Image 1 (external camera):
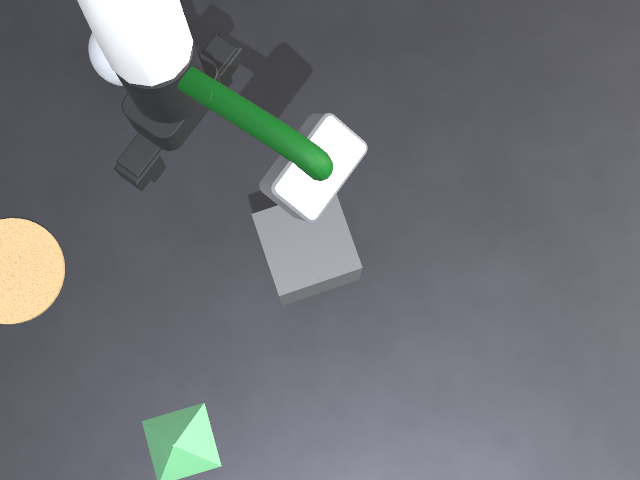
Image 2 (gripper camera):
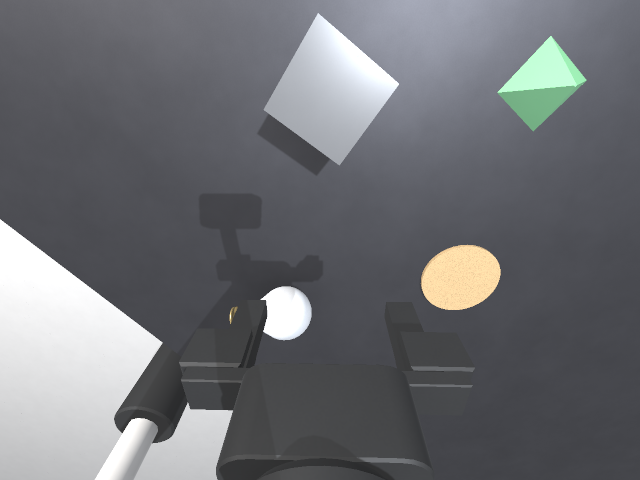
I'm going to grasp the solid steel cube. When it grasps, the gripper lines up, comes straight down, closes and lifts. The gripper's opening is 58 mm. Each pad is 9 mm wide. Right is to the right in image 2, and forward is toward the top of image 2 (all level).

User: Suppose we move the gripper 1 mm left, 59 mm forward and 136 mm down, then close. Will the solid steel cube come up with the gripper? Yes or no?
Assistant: No

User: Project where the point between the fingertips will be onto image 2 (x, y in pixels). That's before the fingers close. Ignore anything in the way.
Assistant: (326, 142)

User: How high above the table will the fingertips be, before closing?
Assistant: 31 mm
